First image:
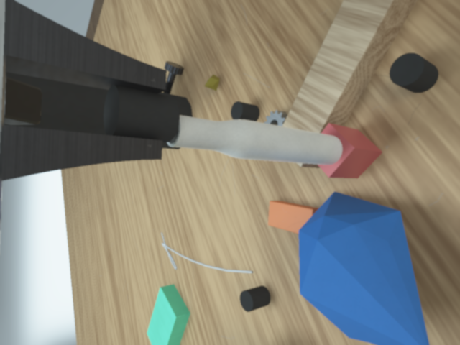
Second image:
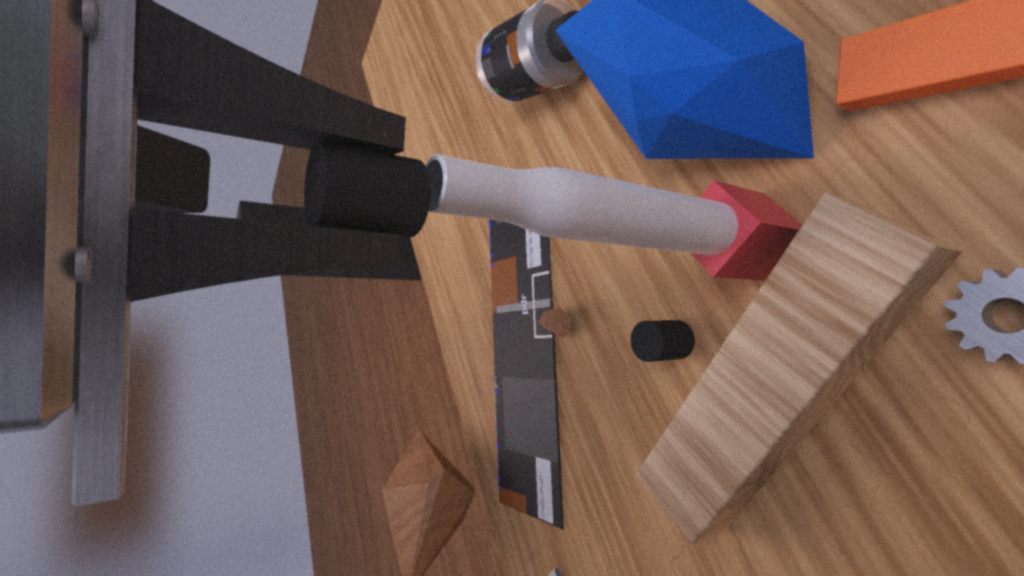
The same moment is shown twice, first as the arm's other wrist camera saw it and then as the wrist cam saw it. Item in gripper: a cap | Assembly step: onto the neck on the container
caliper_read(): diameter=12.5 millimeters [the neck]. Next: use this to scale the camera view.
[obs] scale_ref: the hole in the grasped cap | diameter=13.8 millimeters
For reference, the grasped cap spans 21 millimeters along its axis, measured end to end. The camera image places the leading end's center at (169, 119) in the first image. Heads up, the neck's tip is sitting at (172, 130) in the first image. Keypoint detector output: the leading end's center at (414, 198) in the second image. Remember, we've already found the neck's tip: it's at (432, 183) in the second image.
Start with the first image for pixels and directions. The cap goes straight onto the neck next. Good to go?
Not yet. Move the cap 3.8 mm toward the bottom of the picture and 2.2 mm further from the camera. Then guide it straight on.
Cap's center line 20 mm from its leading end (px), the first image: (113, 111)
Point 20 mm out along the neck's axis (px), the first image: (119, 123)
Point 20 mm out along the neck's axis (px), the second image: (338, 168)
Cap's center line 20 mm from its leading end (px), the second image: (319, 185)
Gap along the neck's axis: 2.9 mm
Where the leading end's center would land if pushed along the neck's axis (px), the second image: (426, 200)
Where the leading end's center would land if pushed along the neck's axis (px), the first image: (175, 120)
